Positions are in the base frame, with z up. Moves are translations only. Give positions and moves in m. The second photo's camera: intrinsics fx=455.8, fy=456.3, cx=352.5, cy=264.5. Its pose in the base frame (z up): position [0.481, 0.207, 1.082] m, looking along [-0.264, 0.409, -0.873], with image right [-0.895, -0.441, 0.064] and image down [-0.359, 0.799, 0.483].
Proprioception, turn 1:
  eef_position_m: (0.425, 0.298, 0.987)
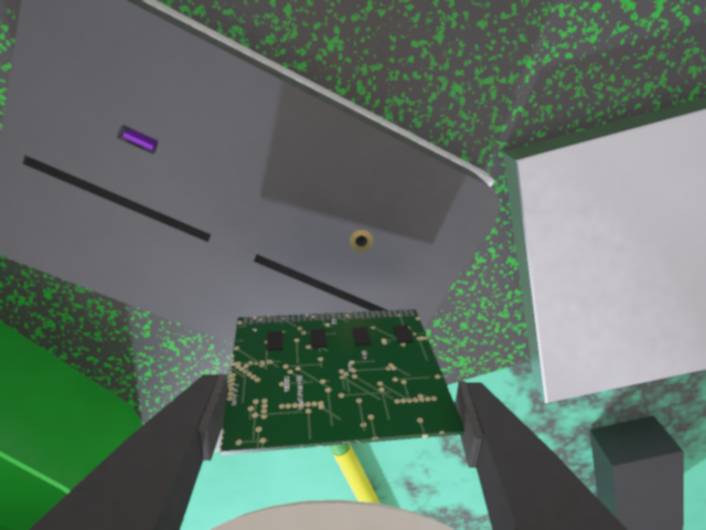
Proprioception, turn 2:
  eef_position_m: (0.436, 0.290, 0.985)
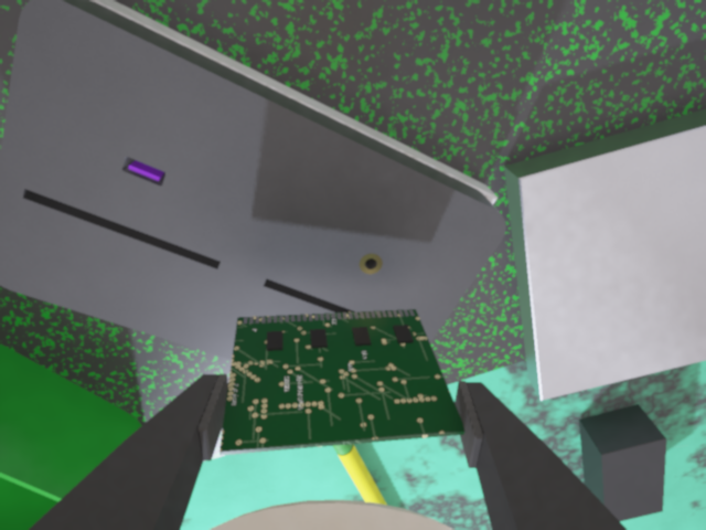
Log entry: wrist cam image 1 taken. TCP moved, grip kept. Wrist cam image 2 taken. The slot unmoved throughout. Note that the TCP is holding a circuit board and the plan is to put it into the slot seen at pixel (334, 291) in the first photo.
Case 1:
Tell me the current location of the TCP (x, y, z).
(0.436, 0.290, 0.985)
